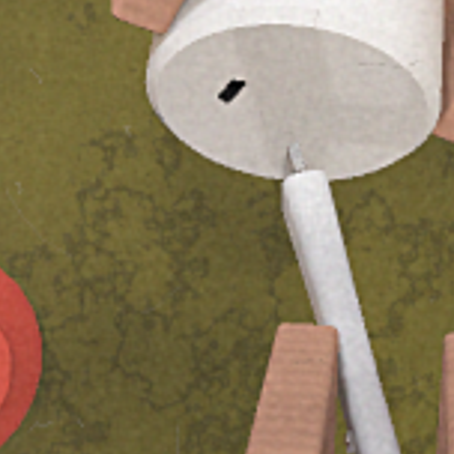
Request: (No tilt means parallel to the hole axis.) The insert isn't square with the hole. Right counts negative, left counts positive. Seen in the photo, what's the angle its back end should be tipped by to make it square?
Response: 19.3°
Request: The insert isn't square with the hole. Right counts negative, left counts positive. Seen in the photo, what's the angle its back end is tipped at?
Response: -19.3°
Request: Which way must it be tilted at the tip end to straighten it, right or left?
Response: right
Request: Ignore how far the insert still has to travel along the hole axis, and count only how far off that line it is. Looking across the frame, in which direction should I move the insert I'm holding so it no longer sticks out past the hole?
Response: To the left.
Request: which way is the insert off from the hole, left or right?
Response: right
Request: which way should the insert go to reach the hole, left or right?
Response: left
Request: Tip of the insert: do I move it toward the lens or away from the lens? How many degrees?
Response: Away from the lens, 2.5°
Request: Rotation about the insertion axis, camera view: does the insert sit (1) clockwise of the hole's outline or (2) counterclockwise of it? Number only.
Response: 2
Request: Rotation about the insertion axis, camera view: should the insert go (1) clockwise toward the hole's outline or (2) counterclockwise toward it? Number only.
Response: 1
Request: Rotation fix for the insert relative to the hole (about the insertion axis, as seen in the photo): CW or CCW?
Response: CW
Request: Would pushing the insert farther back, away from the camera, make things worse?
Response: Yes
